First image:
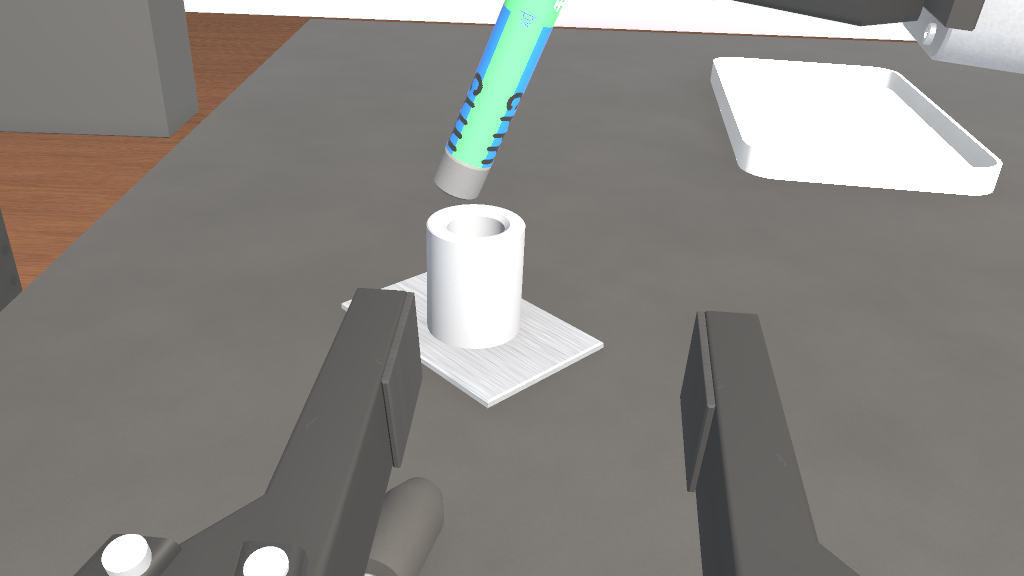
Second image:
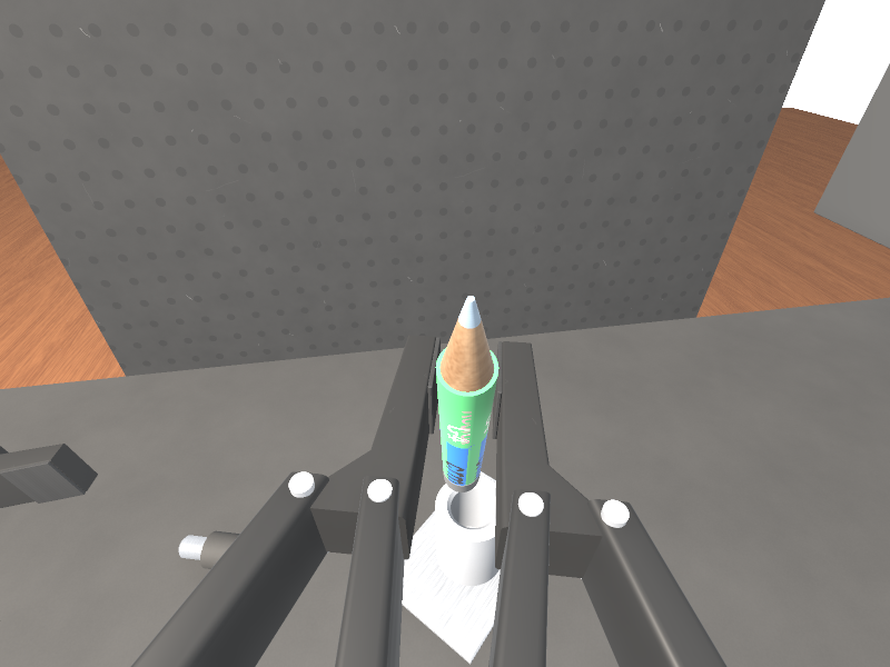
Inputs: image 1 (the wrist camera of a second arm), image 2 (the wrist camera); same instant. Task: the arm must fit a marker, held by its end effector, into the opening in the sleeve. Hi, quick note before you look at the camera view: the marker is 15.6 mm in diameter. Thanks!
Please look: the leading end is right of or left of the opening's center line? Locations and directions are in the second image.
left
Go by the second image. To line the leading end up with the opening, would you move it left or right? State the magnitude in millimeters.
5.5 mm right
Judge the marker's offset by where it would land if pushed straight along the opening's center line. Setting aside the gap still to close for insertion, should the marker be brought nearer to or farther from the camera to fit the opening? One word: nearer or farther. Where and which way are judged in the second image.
nearer
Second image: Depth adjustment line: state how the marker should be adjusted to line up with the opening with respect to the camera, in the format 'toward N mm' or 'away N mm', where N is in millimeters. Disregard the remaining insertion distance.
toward 5.7 mm
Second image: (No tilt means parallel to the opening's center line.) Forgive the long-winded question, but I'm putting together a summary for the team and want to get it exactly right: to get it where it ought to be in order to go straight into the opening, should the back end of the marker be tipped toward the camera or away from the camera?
Away
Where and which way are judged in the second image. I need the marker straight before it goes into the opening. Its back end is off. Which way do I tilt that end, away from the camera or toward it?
Away from the camera.
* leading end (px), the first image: (455, 188)
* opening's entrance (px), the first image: (476, 222)
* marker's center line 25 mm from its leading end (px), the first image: (484, 119)
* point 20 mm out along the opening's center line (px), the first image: (477, 165)
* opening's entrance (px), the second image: (472, 505)
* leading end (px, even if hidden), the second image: (461, 474)
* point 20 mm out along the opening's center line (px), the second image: (474, 477)
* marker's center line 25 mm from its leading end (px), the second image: (462, 457)
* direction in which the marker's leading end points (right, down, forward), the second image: [0.02, 0.53, 0.85]
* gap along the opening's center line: 13.6 mm
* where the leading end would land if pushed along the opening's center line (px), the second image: (460, 493)
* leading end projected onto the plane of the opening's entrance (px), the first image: (454, 226)
